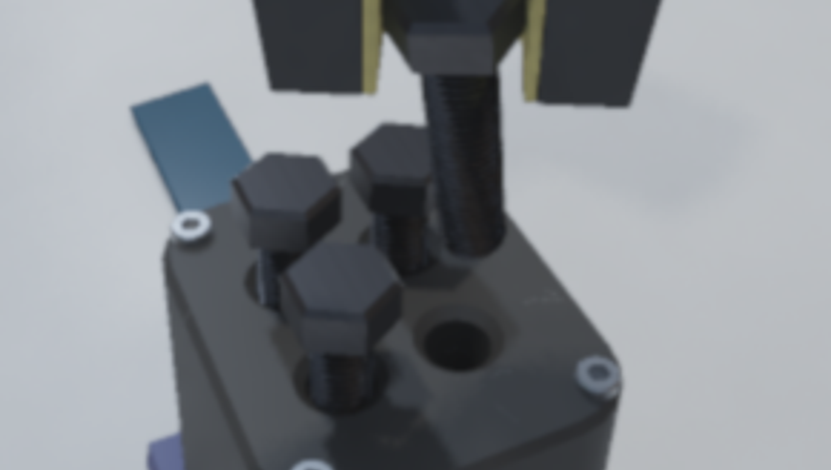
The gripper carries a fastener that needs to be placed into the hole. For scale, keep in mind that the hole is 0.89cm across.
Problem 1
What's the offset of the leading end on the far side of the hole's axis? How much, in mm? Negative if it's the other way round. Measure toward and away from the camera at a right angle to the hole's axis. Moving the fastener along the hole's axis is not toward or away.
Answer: -4.9
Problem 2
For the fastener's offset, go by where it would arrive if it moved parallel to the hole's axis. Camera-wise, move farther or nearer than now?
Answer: Farther
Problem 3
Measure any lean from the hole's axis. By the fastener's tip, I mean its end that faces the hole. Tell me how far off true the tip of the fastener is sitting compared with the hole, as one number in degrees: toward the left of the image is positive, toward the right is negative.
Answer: -5.0°
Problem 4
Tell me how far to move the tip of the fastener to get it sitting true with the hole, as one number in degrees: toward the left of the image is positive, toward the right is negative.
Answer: 5.0°
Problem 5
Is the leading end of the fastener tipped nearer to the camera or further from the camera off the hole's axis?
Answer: Further
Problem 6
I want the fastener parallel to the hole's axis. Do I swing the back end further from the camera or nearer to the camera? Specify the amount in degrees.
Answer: 16.8° further
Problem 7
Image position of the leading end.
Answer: [472, 231]
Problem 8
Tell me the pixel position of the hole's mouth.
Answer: [458, 337]
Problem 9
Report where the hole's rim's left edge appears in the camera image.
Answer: [423, 334]
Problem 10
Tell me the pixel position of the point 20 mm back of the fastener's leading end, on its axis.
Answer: [464, 131]
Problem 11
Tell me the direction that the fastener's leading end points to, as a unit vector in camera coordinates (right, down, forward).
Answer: [0.06, 0.62, 0.78]
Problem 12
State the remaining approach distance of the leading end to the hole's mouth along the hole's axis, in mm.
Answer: 23.1 mm
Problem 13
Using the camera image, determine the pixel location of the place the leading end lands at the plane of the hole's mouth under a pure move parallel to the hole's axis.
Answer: [461, 367]
